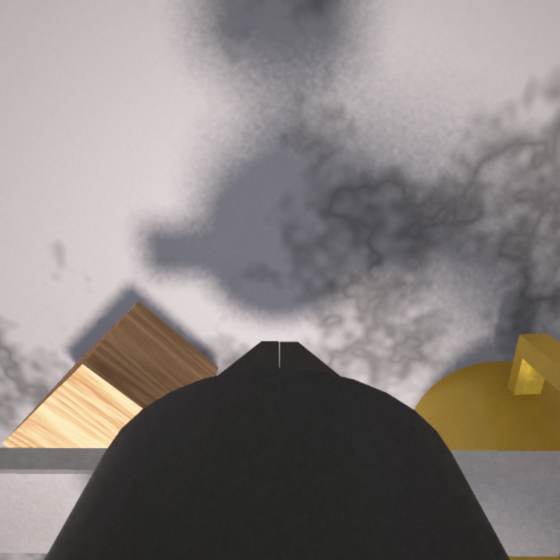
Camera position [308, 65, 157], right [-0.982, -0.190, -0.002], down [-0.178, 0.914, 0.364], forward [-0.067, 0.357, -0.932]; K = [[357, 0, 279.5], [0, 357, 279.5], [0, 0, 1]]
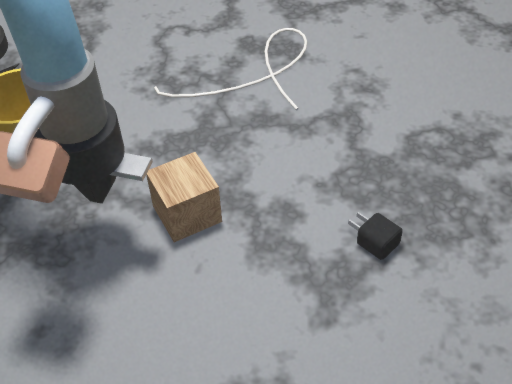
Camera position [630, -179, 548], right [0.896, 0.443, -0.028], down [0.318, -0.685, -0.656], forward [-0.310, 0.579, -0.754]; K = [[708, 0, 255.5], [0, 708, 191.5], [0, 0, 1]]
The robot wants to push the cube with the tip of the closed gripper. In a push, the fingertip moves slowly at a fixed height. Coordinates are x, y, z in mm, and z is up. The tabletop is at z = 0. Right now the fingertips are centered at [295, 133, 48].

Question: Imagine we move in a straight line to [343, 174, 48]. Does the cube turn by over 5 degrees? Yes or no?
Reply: No
